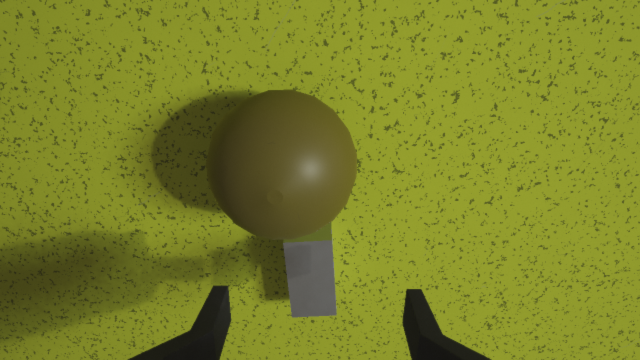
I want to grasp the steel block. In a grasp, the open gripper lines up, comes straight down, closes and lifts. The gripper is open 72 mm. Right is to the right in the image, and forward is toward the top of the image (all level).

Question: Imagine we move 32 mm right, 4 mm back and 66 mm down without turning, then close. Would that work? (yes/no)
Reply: no

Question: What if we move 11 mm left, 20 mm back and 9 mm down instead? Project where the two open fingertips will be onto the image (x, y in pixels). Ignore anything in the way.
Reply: (213, 324) and (372, 327)

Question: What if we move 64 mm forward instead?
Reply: (213, 158) and (419, 162)

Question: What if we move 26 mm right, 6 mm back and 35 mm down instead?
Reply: (297, 265) and (442, 267)

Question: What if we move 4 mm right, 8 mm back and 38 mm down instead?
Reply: (254, 265) and (396, 268)
